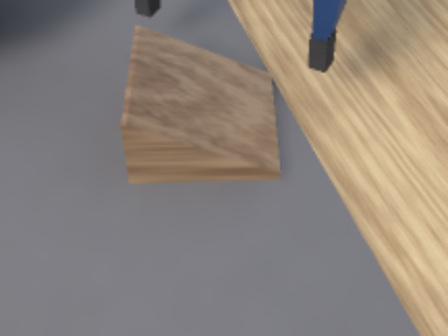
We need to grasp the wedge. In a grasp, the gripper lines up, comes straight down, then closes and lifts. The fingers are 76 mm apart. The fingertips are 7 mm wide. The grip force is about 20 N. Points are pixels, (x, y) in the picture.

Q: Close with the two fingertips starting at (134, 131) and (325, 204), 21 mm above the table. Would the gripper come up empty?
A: Yes.
